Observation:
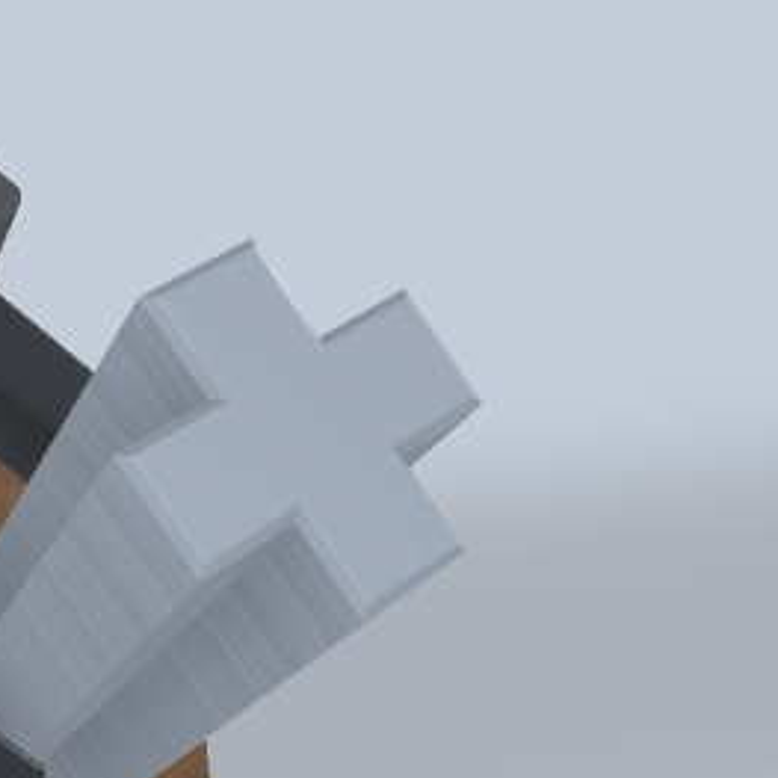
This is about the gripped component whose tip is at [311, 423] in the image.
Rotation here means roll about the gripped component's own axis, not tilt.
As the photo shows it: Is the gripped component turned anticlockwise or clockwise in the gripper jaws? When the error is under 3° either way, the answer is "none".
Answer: clockwise
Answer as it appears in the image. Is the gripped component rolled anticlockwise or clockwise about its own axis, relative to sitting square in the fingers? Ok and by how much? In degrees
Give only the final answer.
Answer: clockwise, 18°
